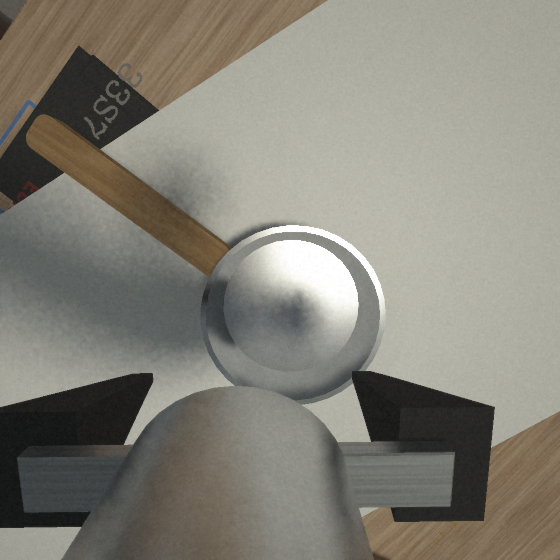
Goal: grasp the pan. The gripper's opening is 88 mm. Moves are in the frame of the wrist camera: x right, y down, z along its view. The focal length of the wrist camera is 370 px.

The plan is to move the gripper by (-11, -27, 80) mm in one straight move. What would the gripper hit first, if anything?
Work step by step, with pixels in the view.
Path of the gripper's tip: (253, 376) to (245, 303)
Height above the table: 104 mm to 21 mm
Nothing is in the way.
Answer: Nothing

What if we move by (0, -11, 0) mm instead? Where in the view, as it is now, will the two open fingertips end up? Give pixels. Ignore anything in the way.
(153, 353) and (352, 351)

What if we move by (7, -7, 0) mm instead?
(169, 361) and (368, 359)

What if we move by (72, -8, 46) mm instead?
(309, 342) and (464, 340)

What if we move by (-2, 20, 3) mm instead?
(151, 419) and (346, 416)
